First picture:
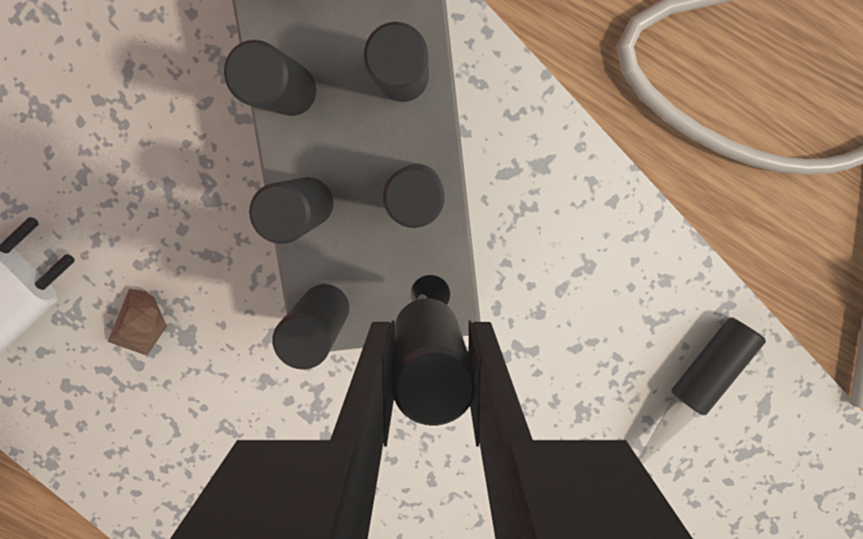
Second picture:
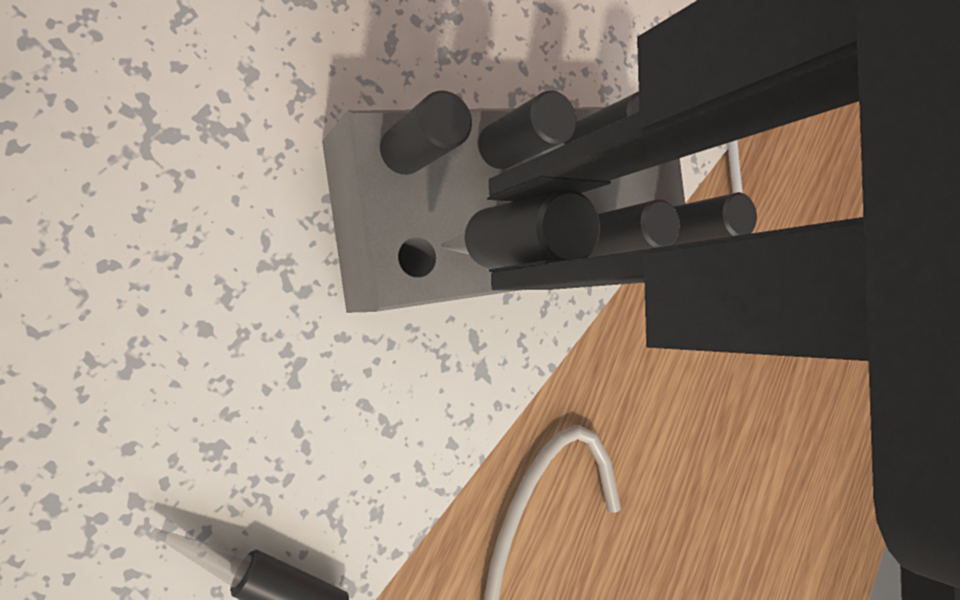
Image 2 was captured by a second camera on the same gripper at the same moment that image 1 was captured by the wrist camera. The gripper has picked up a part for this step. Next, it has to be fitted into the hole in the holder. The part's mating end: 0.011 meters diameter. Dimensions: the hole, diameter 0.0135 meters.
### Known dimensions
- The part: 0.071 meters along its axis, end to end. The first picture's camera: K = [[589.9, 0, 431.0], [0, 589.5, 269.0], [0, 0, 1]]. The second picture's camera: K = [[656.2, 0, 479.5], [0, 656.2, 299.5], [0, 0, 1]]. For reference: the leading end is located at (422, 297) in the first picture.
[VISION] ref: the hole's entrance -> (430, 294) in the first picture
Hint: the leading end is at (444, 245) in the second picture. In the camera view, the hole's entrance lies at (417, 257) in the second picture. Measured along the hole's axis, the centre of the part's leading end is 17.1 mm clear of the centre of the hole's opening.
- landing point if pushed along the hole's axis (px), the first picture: (422, 285)
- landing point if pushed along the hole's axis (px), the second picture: (425, 250)
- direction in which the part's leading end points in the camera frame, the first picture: [-0.05, -0.19, 0.98]
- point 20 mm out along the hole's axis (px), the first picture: (430, 309)
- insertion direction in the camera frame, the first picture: [0.00, -0.19, 0.98]

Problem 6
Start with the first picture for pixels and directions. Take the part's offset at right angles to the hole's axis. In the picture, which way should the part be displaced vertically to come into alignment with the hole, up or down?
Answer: Down

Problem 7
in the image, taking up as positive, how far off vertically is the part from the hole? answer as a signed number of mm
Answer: +3 mm
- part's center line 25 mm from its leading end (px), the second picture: (478, 240)
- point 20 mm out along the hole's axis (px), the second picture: (439, 251)

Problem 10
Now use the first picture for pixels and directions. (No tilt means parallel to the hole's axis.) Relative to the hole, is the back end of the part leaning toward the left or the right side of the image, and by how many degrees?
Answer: Toward the right side, 3 degrees

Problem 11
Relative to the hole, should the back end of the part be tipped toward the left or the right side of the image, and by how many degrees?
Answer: Toward the left side, 3 degrees

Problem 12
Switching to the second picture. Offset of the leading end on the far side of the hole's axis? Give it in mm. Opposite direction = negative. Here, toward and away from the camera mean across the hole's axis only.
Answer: 4

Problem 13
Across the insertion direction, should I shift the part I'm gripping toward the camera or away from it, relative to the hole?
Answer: I should shift it toward the camera.
